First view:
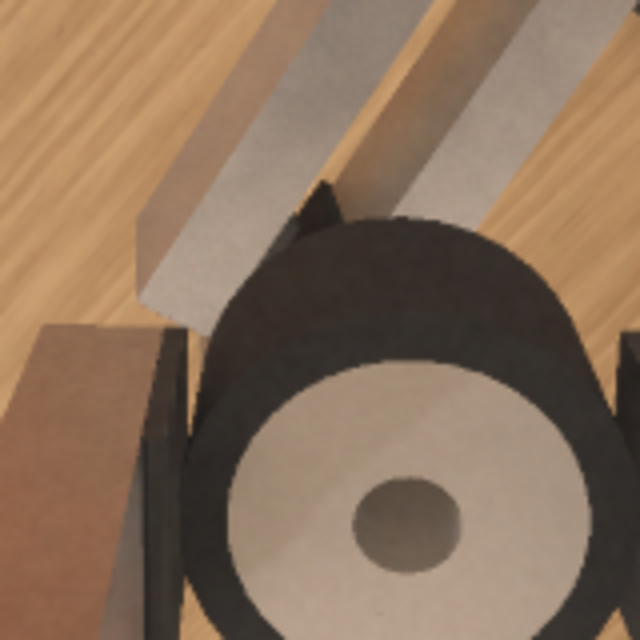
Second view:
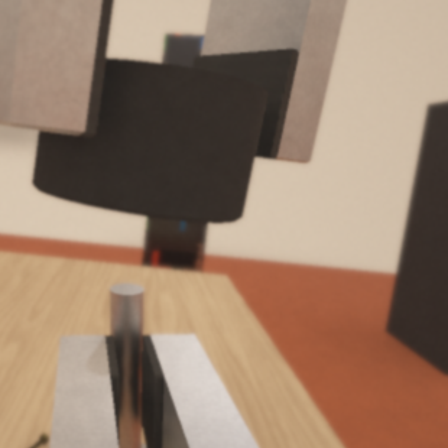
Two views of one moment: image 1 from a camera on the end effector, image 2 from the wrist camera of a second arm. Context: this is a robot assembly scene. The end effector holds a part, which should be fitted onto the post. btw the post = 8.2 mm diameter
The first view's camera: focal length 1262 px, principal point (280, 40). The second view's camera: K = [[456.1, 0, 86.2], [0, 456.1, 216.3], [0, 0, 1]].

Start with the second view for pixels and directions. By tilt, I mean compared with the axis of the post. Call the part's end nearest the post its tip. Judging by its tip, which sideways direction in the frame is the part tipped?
Left

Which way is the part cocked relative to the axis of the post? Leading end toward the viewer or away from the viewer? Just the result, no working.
Toward

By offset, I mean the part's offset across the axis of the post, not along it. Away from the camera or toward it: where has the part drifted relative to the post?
Toward it

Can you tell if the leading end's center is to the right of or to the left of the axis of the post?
Right

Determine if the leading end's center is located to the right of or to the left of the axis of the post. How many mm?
1.3 mm right
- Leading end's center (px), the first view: (393, 395)
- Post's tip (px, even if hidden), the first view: (240, 420)
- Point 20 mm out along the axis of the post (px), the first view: (254, 534)
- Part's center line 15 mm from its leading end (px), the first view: (403, 484)
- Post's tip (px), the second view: (126, 288)
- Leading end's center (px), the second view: (134, 201)
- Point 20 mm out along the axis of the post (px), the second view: (127, 205)
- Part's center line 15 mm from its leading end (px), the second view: (148, 116)
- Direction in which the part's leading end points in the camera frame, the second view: [-0.15, 0.98, 0.16]
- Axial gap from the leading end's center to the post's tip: 24.4 mm
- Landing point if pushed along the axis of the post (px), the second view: (132, 328)
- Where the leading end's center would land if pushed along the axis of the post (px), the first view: (352, 275)

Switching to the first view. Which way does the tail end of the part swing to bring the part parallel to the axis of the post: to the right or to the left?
Right

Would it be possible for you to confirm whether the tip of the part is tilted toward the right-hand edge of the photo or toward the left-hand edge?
It is tilted toward the right-hand edge.

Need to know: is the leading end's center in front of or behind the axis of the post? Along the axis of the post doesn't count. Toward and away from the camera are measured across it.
In front

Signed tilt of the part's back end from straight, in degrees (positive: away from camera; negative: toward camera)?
-5°

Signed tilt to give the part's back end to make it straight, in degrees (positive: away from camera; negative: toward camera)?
+5°
